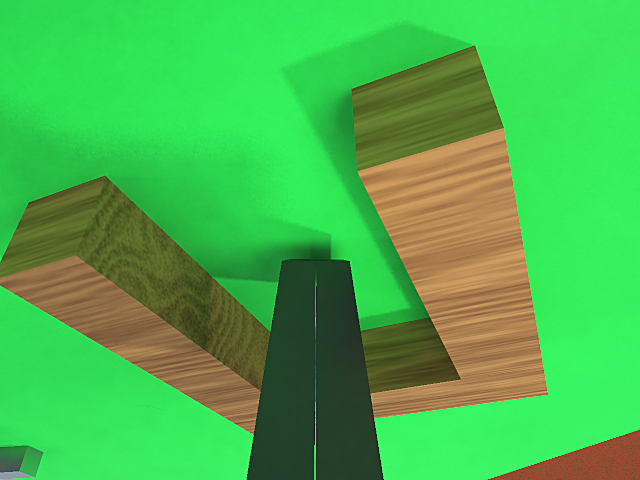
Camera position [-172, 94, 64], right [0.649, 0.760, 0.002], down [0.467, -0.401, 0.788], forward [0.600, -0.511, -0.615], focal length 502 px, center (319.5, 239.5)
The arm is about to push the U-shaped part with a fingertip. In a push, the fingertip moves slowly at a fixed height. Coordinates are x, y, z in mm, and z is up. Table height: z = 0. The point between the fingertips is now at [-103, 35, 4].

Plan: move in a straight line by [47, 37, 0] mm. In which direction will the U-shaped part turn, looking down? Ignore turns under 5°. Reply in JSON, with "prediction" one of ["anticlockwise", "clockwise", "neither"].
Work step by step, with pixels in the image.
The push goes from [315, 278] to [567, 305].
In the image, it goes mostly right.
The center of mass is at [336, 326]. Projected to the push's height, it's at [336, 309].
The push's line passes above the center of mass.
Pushing right, above the center of mass, turns it clockwise.
Answer: {"prediction": "clockwise"}
